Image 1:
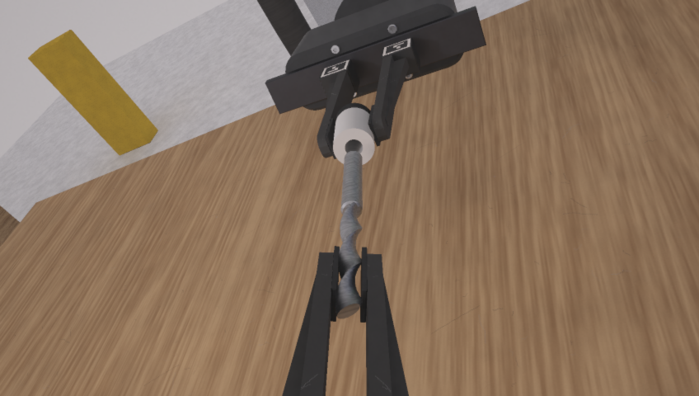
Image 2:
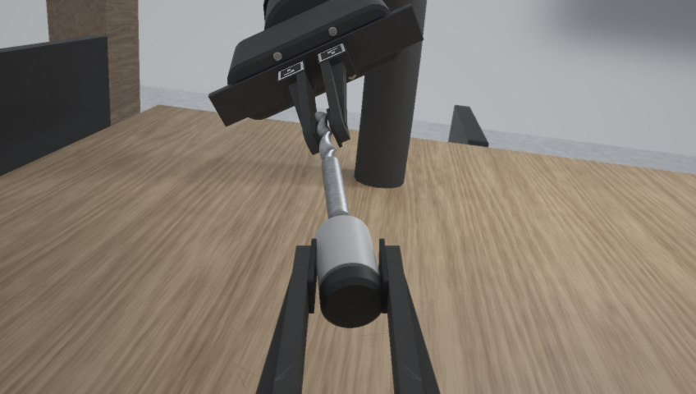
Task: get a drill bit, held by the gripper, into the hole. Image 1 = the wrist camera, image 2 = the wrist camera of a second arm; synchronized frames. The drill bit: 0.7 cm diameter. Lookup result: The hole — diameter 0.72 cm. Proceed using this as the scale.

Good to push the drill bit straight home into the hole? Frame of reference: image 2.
Yes. It's lined up and straight, so push it straight in.
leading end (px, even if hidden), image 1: (353,158)
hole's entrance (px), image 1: (353,147)
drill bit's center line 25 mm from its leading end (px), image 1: (352,189)
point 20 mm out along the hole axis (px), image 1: (353,170)
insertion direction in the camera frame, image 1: [0.02, -0.49, 0.87]
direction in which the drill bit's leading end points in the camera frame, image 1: [0.02, -0.49, 0.87]
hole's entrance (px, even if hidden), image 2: (342,239)
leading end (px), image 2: (339,220)
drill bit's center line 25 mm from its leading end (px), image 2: (333,183)
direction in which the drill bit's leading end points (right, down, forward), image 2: [0.10, 0.49, -0.86]
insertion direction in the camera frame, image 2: [0.10, 0.49, -0.86]
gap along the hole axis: 10 mm
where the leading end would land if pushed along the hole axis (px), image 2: (342,238)
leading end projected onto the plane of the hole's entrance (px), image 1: (353,147)
